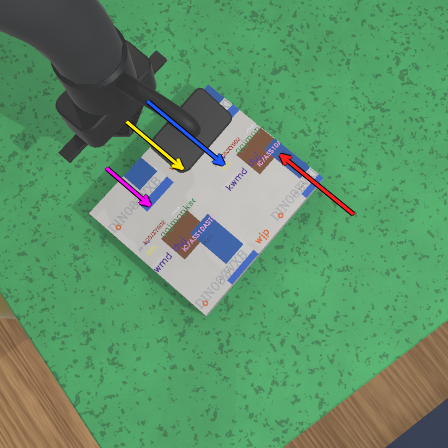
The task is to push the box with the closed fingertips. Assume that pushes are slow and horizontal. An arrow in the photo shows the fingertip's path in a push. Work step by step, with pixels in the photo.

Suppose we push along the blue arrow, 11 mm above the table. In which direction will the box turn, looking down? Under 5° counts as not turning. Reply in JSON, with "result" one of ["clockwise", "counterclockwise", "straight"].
Center of mass: (207, 199)
Path: (148, 101) to (222, 163)
Looking along the push, its line passes 39 mm left of the center of mass.
Pushing on the left turns it clockwise.
Answer: {"result": "clockwise"}
